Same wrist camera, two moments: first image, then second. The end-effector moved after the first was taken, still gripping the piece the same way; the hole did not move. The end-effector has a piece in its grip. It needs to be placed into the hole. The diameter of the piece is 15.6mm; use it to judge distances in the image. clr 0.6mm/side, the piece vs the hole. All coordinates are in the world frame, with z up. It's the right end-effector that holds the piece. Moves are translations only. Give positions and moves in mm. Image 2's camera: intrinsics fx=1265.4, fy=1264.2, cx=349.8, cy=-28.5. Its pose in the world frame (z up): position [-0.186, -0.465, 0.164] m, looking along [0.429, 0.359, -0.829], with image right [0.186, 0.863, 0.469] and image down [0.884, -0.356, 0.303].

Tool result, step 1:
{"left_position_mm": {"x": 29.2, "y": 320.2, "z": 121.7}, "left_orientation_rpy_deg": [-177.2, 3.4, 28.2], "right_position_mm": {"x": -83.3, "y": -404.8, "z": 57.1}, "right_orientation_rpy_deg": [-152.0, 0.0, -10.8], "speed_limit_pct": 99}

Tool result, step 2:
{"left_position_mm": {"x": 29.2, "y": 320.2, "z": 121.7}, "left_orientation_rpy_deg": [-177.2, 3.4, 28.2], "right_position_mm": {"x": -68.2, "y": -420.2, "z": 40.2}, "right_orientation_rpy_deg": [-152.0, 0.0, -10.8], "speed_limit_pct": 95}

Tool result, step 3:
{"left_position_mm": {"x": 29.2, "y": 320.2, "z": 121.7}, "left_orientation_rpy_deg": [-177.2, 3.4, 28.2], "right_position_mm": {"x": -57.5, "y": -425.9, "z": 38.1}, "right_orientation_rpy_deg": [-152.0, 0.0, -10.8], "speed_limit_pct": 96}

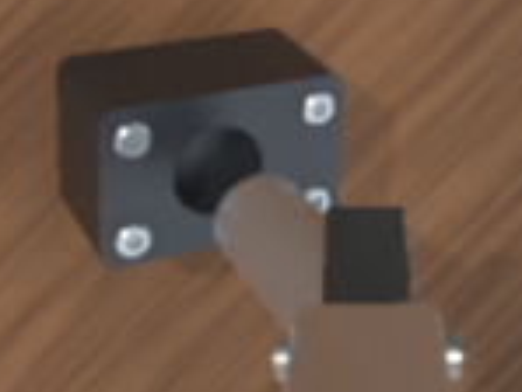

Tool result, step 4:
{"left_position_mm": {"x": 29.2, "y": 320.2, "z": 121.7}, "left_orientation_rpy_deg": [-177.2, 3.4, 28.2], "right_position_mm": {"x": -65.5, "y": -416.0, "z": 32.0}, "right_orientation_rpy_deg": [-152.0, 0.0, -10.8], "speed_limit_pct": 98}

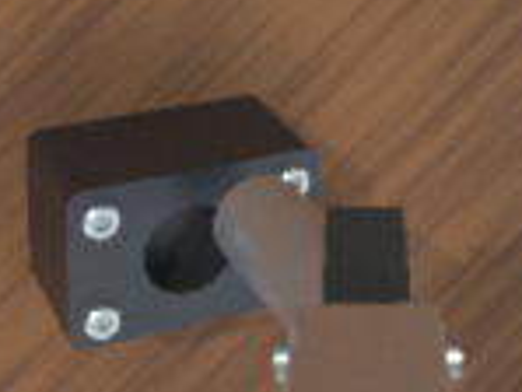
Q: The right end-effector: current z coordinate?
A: 32.0 mm

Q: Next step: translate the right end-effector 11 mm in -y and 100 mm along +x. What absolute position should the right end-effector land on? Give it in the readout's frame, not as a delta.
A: {"x": 34.5, "y": -427.0, "z": 32.0}
